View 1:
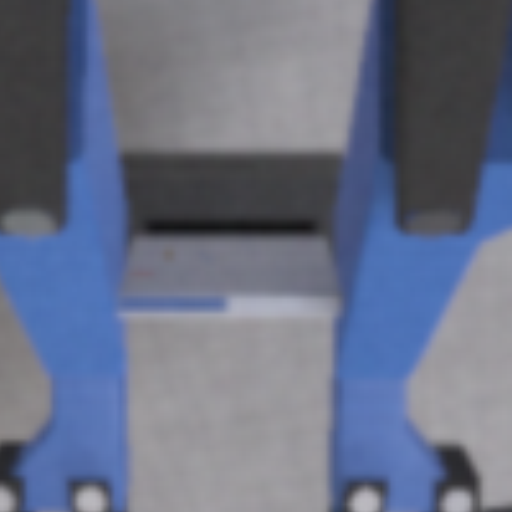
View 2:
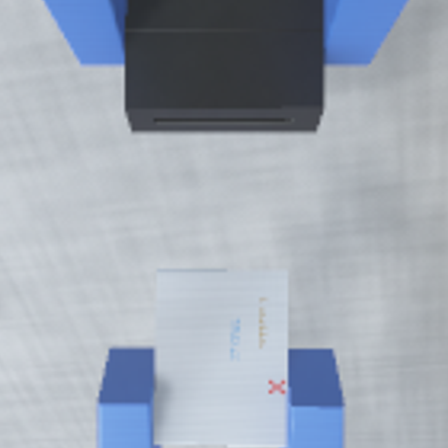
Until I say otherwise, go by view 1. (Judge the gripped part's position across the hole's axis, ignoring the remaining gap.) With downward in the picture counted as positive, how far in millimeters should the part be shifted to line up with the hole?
+3 mm
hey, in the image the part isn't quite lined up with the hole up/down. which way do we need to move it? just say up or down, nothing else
down
